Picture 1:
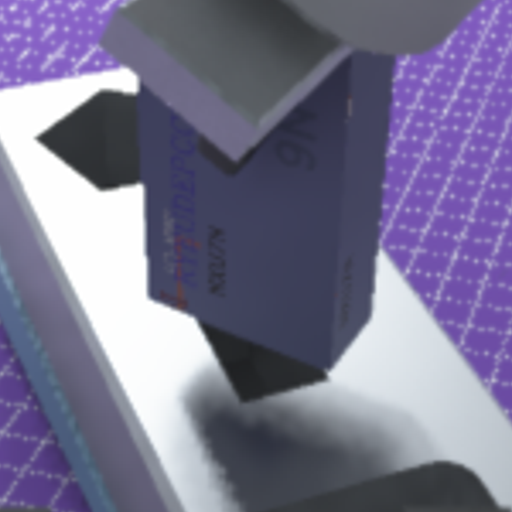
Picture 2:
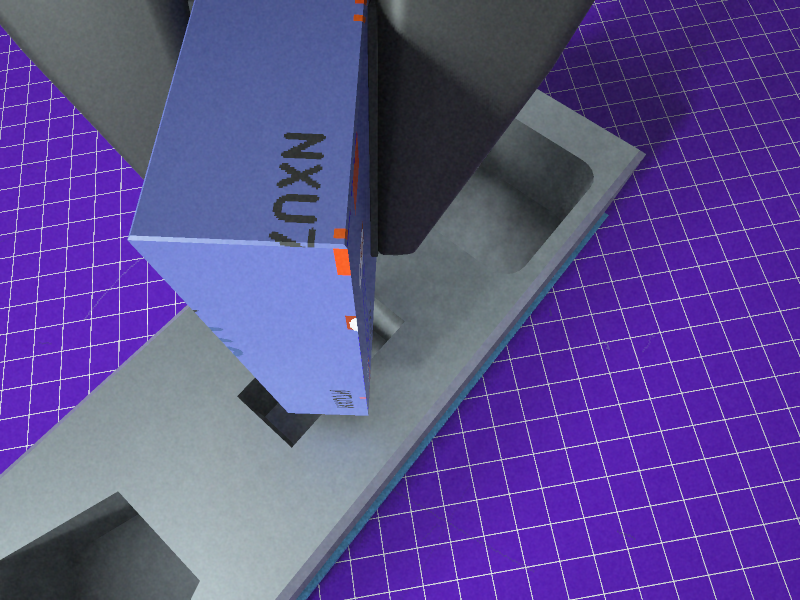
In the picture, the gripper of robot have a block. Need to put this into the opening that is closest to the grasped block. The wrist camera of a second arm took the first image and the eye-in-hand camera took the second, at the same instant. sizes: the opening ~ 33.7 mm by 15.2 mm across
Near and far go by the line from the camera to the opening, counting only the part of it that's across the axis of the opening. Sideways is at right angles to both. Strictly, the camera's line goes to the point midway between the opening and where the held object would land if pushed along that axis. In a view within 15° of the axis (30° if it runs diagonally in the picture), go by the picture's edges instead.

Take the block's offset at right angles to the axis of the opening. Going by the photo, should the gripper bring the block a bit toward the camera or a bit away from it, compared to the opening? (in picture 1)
A bit away from the camera, 4.3 mm.
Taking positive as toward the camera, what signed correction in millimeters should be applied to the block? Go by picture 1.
-4.3 mm
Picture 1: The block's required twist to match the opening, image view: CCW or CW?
CW
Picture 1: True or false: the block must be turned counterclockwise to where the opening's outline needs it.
False
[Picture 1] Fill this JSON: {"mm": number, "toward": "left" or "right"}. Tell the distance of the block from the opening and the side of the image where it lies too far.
{"mm": 1.9, "toward": "right"}
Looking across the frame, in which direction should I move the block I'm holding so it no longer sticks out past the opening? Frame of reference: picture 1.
To the left.
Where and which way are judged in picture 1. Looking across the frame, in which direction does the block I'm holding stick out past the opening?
To the right.
